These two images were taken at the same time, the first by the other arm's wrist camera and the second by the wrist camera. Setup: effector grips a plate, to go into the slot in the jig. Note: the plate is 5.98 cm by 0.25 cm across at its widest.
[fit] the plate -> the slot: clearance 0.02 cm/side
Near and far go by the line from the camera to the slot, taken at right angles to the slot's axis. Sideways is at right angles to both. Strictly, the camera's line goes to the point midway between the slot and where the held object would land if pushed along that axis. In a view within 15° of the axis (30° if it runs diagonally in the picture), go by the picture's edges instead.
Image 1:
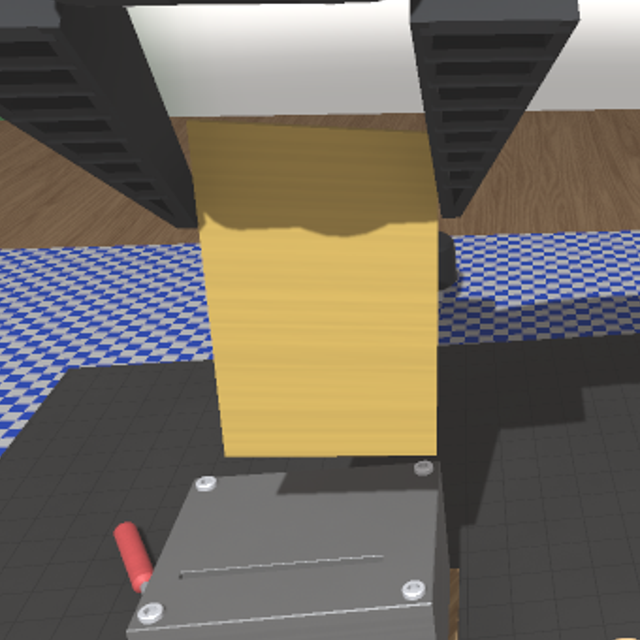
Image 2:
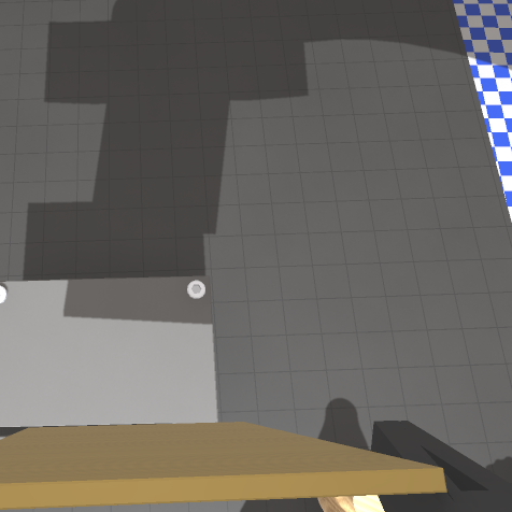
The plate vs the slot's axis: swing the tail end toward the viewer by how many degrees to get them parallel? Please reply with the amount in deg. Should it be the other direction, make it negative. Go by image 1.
-3

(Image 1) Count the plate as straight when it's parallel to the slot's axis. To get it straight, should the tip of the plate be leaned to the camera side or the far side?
Lean it 3° to the camera side.

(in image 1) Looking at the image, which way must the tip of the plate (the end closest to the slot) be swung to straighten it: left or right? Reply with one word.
right

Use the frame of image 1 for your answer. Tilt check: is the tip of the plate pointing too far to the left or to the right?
left
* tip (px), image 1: [333, 454]
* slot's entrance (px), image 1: [282, 566]
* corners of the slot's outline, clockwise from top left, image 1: [180, 572], [382, 555], [381, 561], [178, 578]
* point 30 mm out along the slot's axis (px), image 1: [267, 485]
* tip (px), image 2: [137, 429]
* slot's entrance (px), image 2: [84, 429]
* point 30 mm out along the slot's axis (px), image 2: [71, 433]
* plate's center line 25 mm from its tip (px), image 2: [142, 436]
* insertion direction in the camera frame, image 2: [0.01, 0.33, 0.94]
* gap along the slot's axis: 39 mm
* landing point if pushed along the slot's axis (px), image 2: [142, 425]
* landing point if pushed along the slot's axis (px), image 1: [348, 559]

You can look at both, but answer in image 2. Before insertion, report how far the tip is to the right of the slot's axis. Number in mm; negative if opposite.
20

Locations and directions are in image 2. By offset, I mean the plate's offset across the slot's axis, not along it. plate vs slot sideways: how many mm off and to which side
20 mm, right
